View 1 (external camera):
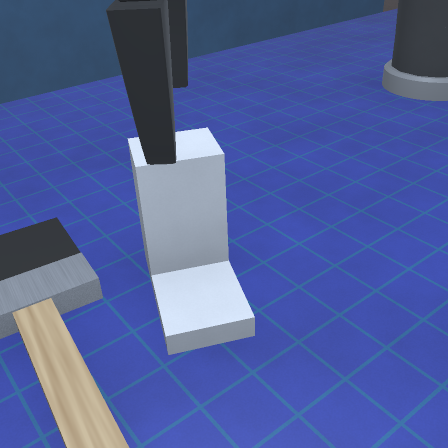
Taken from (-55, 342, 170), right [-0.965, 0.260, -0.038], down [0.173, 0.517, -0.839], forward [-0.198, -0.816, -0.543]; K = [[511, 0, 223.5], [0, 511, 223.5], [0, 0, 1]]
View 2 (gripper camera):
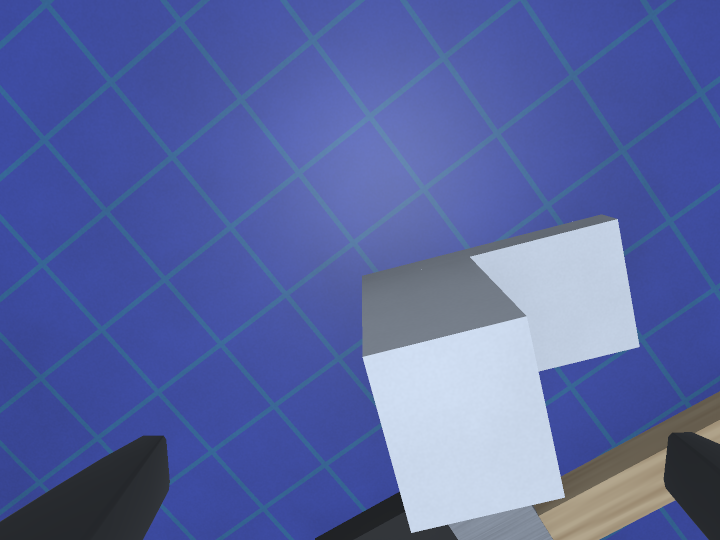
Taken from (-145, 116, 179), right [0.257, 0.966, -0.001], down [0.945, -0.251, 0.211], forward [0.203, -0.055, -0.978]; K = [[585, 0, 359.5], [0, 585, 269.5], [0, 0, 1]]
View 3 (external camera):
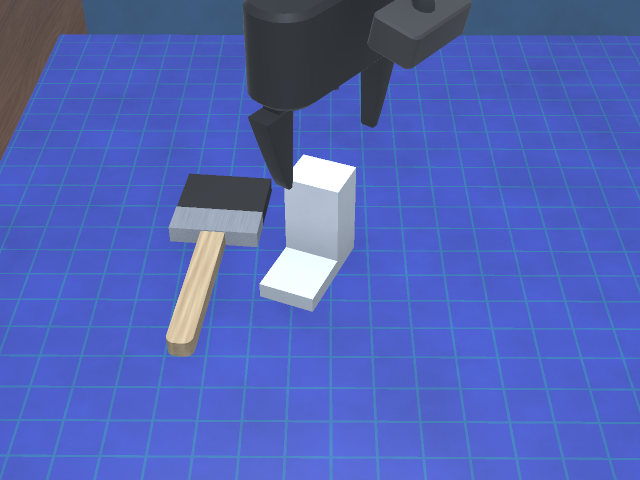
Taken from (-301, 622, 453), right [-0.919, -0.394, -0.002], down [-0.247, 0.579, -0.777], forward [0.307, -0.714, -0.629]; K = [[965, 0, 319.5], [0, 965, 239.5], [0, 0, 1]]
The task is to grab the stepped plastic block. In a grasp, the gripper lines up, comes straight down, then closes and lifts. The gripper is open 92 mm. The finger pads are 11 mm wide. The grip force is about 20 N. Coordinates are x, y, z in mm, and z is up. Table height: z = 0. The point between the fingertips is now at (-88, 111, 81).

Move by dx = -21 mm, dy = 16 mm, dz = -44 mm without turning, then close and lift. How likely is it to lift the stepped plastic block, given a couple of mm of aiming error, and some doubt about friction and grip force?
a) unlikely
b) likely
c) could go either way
a

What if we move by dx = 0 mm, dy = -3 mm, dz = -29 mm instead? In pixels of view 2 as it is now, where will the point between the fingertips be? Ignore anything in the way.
(394, 396)

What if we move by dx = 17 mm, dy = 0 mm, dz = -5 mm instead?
(434, 521)
